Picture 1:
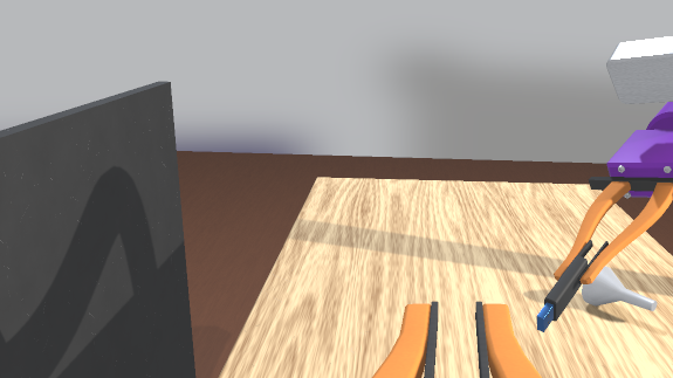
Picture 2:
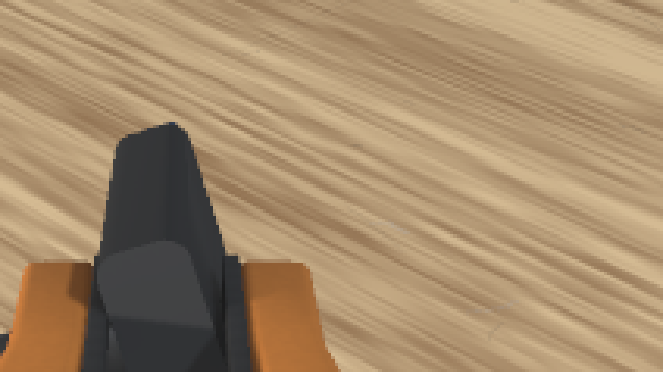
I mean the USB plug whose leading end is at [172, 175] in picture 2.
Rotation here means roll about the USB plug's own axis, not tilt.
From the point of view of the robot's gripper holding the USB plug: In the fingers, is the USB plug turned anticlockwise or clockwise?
anticlockwise

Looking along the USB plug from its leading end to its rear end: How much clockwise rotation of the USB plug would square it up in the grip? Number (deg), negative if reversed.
-18

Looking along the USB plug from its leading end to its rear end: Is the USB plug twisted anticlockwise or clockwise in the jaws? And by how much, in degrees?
clockwise, 18°
